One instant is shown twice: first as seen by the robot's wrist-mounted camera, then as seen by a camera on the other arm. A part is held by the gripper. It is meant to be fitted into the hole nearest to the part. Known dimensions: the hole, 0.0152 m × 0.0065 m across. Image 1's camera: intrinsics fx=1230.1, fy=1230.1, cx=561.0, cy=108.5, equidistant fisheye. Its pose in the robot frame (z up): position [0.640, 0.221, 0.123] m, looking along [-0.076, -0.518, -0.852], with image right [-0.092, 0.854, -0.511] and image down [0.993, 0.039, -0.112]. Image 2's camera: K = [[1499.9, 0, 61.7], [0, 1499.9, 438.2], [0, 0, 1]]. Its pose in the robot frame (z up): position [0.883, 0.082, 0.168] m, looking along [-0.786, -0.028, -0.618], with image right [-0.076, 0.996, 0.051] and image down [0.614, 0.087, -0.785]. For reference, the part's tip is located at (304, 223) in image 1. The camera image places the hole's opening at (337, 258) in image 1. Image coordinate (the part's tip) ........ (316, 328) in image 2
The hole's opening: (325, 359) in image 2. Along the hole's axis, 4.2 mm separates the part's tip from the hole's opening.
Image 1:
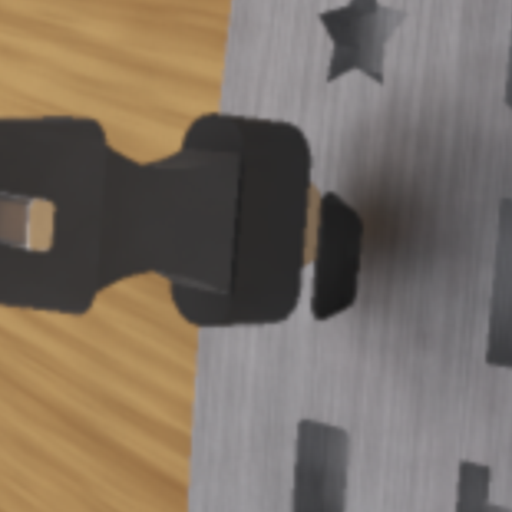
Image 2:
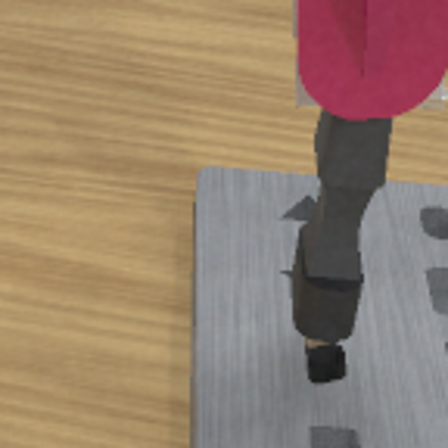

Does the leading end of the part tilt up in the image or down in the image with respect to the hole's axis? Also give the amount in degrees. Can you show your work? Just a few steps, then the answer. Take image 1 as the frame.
Leading end at (304, 223)
30 mm back along its center line: (108, 216)
If it were straight, that would be at (109, 210)
The difference has a component of 5.3 px down in the image
At about 9.72 px/mm, that's 5.3 / 9.72 = 0.5 mm
Its rear end leans asin(0.5 / 30) = 1° that way, so its leading end points up in the image
=> Up, 1°

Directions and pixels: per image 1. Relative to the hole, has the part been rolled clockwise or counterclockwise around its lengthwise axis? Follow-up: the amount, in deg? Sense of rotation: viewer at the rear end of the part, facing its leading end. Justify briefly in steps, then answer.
Across its leading end, its midline runs from (299, 275) to (308, 171)
Matched to the hole, that would run from (300, 275) to (308, 171)
So it's rolled about 0°
=> 0°

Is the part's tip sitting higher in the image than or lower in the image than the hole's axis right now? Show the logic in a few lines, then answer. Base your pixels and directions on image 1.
Leading end at (304, 223), hole at (337, 258)
Gap along the axis ≈ 4.2 mm
Pushed straight in, it lands at (327, 225)
Its miss has a component of 32.9 px up in the image
Scale that way ≈ 8.12 px/mm
Offset = 32.9 / 8.12 = 4.1 mm
=> Higher

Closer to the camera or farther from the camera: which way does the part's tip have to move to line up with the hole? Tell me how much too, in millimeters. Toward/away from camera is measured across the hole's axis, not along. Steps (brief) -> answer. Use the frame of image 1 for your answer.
Image 1: leading end at (304, 223), hole at (337, 258)
Image 2: leading end at (316, 328), hole at (325, 359)
Let g be the gap along the axis, d the offset away from image 1's camera, and s the offset downward in image 1
s ≈ -4.1 mm
In image 1 it looks 4.1 mm out along the axis: 0.66 g + 0.75 d + 0.02 s = 4.1
In image 2 it looks 5.5 mm out along the axis: 0.83 g - 0.13 d - 0.54 s = 5.5
Solving: g = 4.2 mm, d = 1.8 mm
=> Closer, 1.8 mm
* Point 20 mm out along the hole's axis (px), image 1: (218, 254)
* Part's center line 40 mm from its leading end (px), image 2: (353, 135)
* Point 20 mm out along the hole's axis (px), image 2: (343, 268)
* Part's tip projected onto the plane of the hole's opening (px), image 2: (313, 347)
